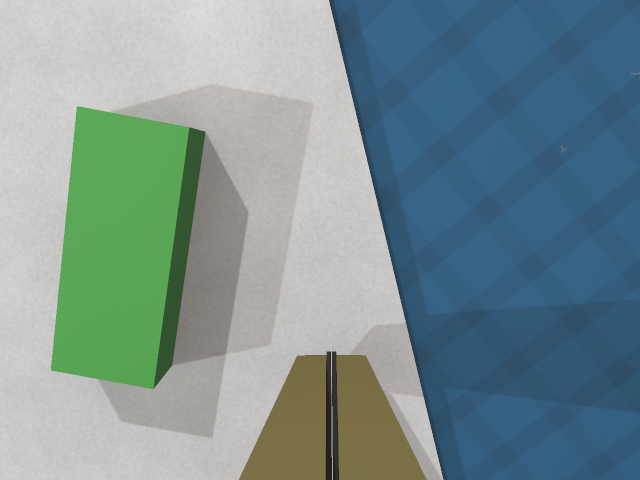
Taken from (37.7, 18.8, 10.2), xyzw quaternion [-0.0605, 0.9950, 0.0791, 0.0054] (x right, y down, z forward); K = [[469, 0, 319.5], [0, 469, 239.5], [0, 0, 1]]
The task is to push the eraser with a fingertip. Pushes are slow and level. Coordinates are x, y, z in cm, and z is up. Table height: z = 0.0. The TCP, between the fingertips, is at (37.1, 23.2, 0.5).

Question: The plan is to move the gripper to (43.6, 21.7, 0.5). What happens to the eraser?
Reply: It slides, and turns clockwise by about 60° (seen from above).

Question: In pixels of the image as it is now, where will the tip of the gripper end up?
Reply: (44, 267)

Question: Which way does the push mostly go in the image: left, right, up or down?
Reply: left

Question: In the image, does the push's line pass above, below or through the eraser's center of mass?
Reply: Below it

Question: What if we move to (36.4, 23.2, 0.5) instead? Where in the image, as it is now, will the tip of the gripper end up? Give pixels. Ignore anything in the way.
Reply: (363, 375)
